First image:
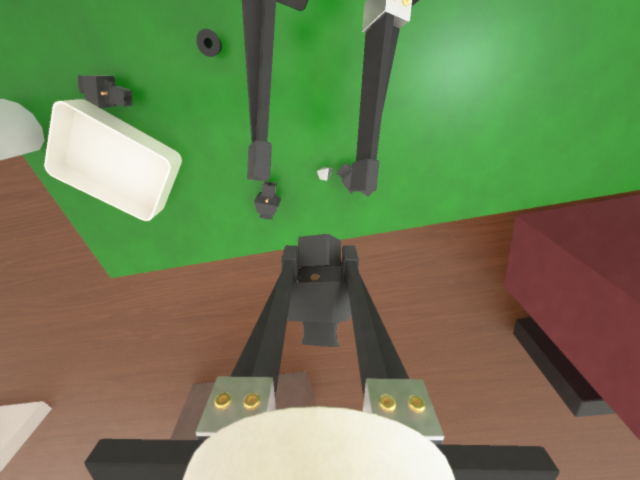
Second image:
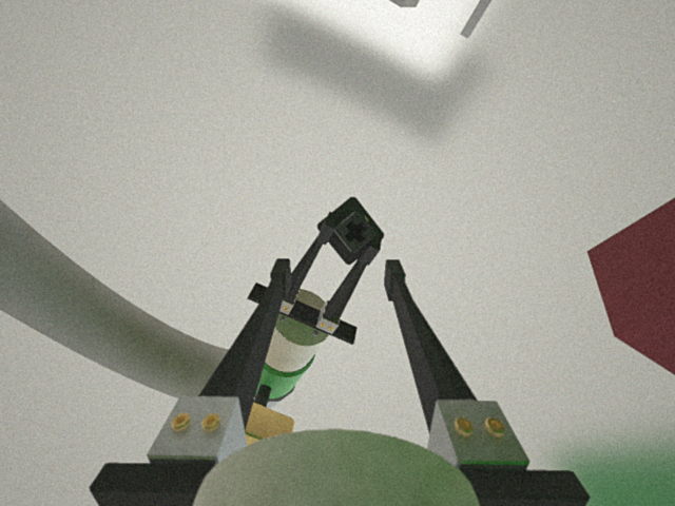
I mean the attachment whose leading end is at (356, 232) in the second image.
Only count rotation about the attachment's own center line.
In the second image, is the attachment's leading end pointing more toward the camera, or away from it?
Toward
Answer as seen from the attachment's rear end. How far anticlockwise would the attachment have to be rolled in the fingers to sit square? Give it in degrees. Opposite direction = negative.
-26
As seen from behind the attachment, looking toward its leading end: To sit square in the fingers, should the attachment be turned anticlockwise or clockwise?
Clockwise
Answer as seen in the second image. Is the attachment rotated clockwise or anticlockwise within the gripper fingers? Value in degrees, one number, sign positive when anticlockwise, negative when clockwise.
-26
